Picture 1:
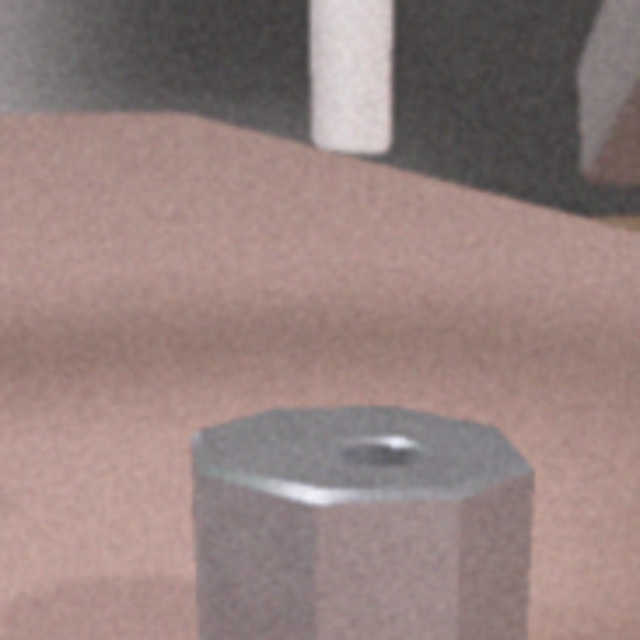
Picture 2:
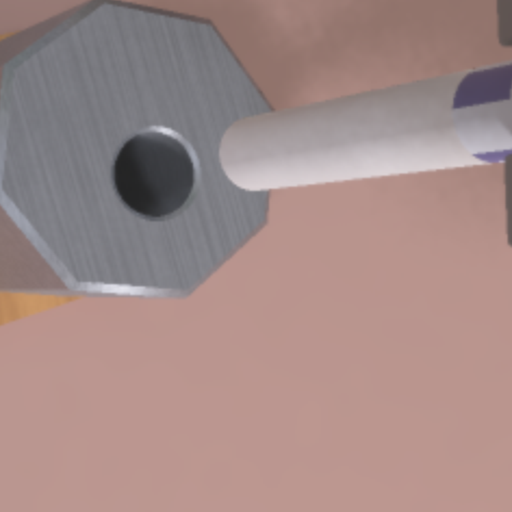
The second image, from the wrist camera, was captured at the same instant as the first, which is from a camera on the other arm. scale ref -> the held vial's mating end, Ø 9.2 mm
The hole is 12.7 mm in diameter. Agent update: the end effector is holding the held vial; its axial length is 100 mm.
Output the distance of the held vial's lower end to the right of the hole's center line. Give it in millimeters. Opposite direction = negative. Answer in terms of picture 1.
-3.7
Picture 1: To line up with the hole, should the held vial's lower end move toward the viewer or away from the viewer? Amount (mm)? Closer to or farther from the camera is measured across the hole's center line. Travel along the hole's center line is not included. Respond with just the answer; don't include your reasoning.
1.1 mm away
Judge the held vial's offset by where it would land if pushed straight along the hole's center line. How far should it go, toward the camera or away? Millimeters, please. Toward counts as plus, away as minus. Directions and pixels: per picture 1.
-1.1 mm
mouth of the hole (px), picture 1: (380, 451)
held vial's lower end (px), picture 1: (351, 147)
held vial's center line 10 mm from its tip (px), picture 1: (351, 57)
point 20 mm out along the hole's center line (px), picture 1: (381, 293)
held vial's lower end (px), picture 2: (249, 154)
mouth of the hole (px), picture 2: (156, 173)
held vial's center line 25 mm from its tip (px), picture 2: (355, 136)
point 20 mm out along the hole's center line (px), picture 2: (216, 164)
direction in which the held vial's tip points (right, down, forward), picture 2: [-0.60, 0.06, 0.80]
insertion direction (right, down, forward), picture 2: [-0.60, 0.06, 0.80]
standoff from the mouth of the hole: 37.2 mm
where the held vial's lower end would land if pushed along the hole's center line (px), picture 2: (131, 173)
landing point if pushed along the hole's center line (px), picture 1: (351, 453)
